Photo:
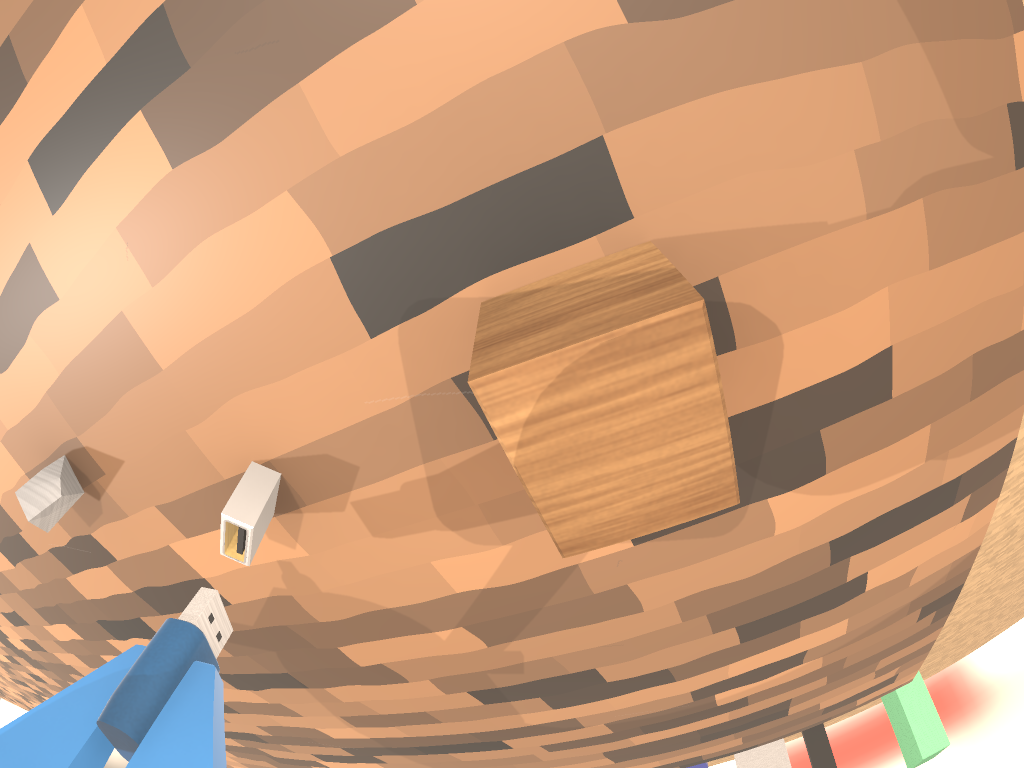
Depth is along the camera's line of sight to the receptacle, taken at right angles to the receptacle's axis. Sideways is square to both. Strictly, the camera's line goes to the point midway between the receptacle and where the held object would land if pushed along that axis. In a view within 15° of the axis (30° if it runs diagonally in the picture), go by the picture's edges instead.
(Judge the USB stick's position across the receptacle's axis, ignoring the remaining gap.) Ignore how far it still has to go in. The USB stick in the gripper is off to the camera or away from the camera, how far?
Away from the camera, 14 mm.
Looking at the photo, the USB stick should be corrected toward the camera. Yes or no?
Yes
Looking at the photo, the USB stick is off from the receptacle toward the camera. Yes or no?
No
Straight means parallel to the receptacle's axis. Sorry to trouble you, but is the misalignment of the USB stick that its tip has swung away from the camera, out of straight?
Yes
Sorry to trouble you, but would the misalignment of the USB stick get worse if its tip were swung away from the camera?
Yes
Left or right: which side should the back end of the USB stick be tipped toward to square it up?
Right
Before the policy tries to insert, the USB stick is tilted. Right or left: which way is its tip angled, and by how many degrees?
Right, 8 degrees
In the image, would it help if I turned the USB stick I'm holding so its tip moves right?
No
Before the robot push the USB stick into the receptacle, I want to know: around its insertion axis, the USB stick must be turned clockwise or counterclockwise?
Clockwise
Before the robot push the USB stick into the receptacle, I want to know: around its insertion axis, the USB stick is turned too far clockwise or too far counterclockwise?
Too far counterclockwise
